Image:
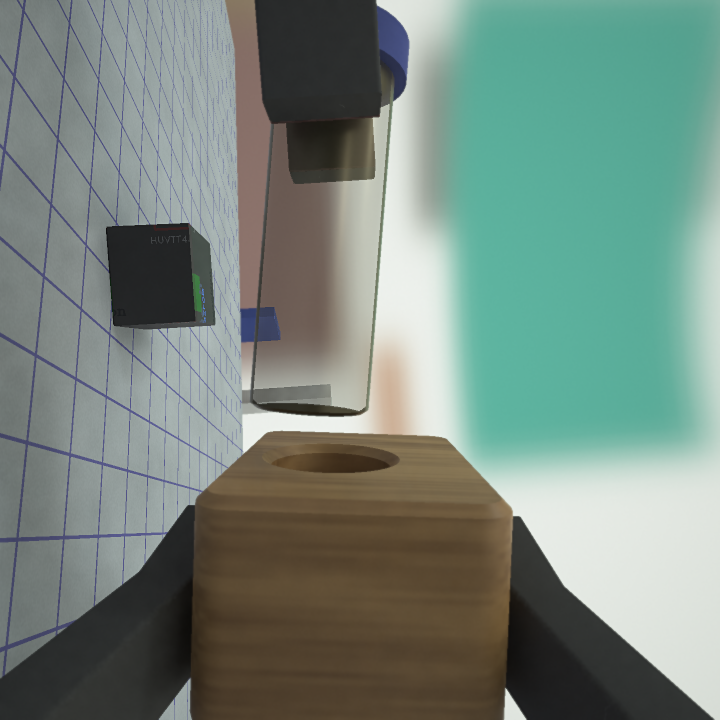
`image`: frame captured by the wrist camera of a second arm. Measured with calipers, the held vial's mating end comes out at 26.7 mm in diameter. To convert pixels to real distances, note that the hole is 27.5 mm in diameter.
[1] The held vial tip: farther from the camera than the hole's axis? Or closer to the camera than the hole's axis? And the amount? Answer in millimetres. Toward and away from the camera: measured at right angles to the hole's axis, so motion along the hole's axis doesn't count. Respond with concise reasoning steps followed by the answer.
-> Tip at [309, 409], hole at [331, 456]
Gap along the axis ≈ 11.1 mm
Pushed straight in, it lands at [307, 458]
Its miss has a component of 2.1 px closer to the camera
Scale that way ≈ 0.93 px/mm
Offset = 2.1 / 0.93 = 2.3 mm
So: closer, 2.3 mm
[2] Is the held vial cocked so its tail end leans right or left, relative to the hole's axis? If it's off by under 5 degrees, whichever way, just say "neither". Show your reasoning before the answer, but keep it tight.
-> Tip at [309, 409]
50 mm back along its center line: [326, 187]
If it were straight, that would be at [316, 185]
The difference has a component of 10.2 px right
At about 4.49 px/mm, that's 10.2 / 4.49 = 2.3 mm
Its tail end leans asin(2.3 / 50) = 3° that way, so its tip points left
So: neither
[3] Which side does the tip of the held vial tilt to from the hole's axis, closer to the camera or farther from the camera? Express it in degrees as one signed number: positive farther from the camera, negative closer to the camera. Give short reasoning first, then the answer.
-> Tip at [309, 409]
50 mm back along its center line: [326, 187]
If it were straight, that would be at [316, 185]
The difference has a component of 0.8 px farther from the camera
At about 1.35 px/mm, that's 0.8 / 1.35 = 0.6 mm
Its tail end leans asin(0.6 / 50) = 1° that way, so its tip points closer to the camera
So: -1
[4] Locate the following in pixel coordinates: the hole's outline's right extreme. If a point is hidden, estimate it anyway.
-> [390, 457]
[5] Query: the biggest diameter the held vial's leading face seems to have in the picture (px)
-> 107 px
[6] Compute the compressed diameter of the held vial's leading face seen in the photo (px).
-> 12 px
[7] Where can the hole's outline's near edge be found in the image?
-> [332, 470]
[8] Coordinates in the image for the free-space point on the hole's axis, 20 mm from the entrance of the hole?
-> [334, 370]
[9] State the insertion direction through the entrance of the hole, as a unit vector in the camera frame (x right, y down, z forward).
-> [-0.03, 1.00, 0.03]
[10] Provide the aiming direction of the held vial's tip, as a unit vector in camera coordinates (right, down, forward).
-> [-0.08, 1.00, 0.01]
